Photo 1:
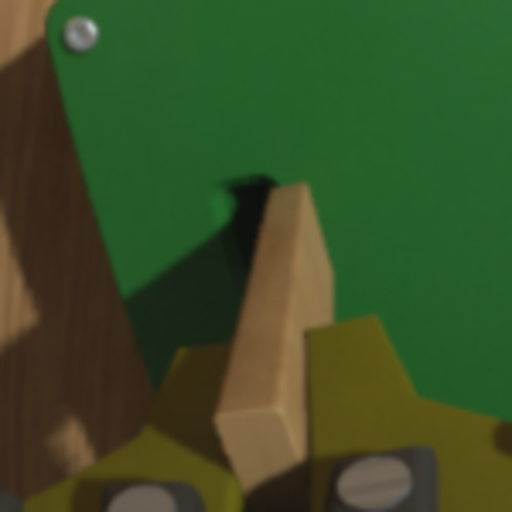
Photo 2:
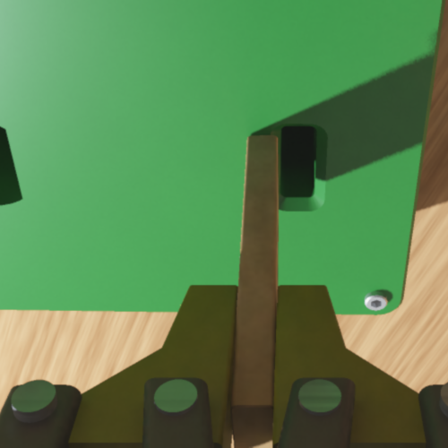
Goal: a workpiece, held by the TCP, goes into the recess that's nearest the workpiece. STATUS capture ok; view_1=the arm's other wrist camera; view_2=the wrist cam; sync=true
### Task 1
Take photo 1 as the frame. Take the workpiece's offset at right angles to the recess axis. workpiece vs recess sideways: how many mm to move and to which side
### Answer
5.5 mm, left
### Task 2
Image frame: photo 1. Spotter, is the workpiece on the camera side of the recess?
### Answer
Yes
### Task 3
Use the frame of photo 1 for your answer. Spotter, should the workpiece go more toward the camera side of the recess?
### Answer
No
